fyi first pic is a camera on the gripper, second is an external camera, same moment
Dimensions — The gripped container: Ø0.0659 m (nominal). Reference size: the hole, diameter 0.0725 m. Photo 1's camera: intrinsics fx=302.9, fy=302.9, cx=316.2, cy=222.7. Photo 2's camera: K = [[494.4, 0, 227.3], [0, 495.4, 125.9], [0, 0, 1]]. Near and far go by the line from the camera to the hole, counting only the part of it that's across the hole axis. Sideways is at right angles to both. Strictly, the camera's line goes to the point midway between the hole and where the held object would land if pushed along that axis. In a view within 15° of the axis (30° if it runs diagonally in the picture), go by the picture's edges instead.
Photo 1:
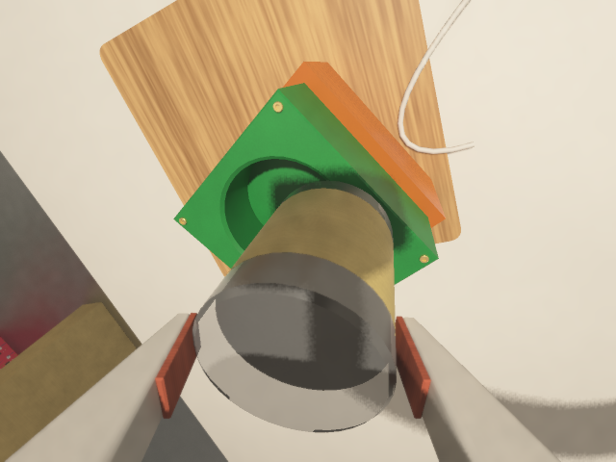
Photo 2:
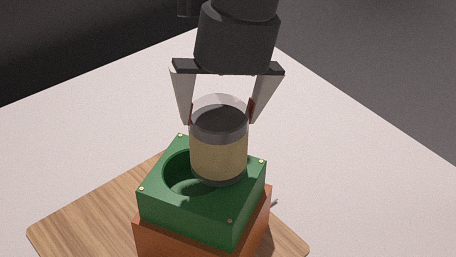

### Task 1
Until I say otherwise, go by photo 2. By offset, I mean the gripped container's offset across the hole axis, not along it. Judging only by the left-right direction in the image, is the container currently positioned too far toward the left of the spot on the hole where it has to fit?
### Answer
No
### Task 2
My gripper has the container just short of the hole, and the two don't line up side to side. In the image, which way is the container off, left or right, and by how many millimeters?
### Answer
Right, 29.1 mm
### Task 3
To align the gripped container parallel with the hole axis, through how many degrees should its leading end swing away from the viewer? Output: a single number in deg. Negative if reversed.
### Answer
0.0
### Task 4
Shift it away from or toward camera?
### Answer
Toward
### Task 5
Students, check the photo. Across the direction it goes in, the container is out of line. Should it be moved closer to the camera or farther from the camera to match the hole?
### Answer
Closer
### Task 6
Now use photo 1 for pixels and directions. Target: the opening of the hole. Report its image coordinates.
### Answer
(282, 222)
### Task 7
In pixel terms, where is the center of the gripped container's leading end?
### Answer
(331, 235)
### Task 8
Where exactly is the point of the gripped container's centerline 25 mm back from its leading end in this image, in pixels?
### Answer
(323, 261)
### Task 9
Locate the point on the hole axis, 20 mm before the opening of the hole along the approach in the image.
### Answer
(270, 239)
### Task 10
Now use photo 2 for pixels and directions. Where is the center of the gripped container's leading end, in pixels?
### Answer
(218, 166)
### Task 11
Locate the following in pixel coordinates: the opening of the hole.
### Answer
(194, 171)
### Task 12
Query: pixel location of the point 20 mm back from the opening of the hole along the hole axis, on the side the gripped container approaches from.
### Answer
(193, 159)
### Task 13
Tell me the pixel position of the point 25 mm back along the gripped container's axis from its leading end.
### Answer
(218, 151)
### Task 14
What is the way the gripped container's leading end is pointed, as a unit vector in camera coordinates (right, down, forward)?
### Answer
[-0.01, 0.73, 0.68]
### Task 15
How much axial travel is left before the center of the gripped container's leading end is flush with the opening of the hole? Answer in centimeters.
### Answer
0.19 cm
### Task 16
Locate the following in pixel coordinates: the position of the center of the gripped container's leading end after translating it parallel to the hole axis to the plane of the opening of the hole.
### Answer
(218, 167)
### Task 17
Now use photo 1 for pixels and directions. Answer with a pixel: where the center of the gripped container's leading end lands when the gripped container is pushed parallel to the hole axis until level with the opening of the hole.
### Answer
(332, 234)
